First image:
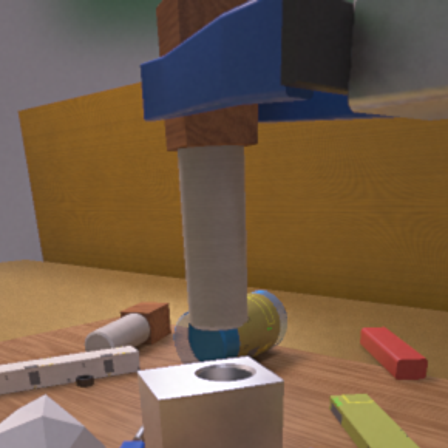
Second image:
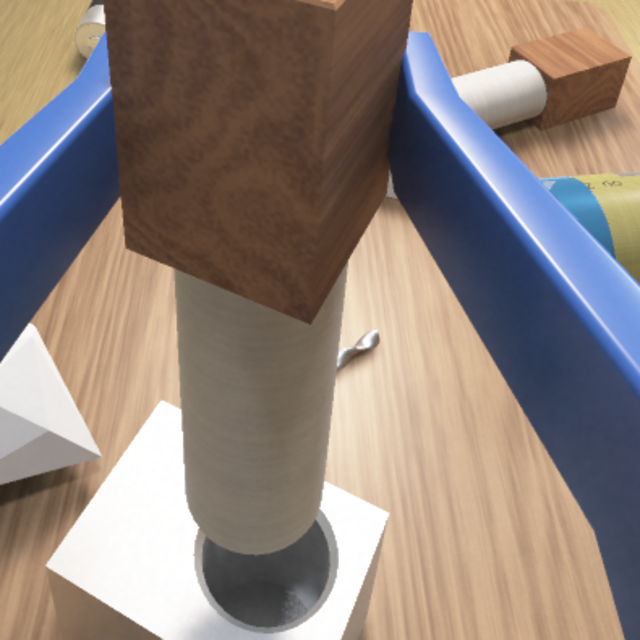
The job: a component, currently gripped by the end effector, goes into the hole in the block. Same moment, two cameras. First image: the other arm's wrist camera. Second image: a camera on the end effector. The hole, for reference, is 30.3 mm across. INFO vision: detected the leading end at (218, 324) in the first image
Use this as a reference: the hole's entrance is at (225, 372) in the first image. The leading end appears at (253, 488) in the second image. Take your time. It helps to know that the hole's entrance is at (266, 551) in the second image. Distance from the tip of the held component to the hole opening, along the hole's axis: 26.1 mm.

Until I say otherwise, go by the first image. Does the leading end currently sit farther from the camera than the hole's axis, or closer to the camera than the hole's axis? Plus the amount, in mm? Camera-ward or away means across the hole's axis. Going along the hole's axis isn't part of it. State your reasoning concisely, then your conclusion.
The first image: leading end at (218, 324), hole at (225, 372)
The second image: leading end at (253, 488), hole at (266, 551)
Let g be the gap along the axis, d the offset away from the first image's camera, and s the offset to the right in the first image
s ≈ -2.6 mm
In the first image it looks 24.2 mm out along the axis: 0.96 g + 0.3 d = 24.2
In the second image it looks -3.6 mm across the axis (right is positive): 0.67 d + 0.74 s = -3.6
Solving: g = 26.0 mm, d = -2.5 mm
So: Closer, 2.5 mm

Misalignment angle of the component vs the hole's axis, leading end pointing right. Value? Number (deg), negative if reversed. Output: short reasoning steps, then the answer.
Leading end at (218, 324)
50 mm back along its center line: (213, 217)
If it were straight, that would be at (215, 216)
The difference has a component of 1.5 px left
At about 2.12 px/mm, that's 1.5 / 2.12 = 0.7 mm
Its rear end leans asin(0.7 / 50) = 1° that way, so its leading end points right
So: +1

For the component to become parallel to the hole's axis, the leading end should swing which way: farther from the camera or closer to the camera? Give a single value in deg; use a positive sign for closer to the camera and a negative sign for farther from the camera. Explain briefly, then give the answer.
If it were straight, the component would be seen about 78° from end-on
It's seen about 78° from end-on
Its rear end leans 78 - 78 = 0°
So: 0
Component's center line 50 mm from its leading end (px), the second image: (258, 334)
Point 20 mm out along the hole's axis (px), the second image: (269, 505)
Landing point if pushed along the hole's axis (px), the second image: (251, 550)
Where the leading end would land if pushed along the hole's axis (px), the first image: (220, 373)

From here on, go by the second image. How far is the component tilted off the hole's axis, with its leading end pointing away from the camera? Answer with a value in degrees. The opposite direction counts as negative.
-1
